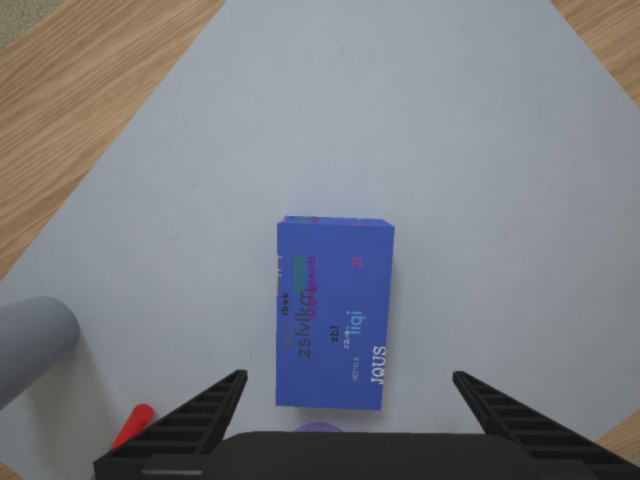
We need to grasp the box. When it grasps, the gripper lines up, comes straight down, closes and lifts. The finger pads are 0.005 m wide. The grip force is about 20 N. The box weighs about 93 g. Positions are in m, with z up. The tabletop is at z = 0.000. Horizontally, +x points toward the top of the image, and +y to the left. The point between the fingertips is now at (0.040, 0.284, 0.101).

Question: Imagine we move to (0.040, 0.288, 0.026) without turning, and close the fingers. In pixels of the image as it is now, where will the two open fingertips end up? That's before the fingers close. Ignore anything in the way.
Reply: (268, 308) and (401, 308)

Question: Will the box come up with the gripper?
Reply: Yes.
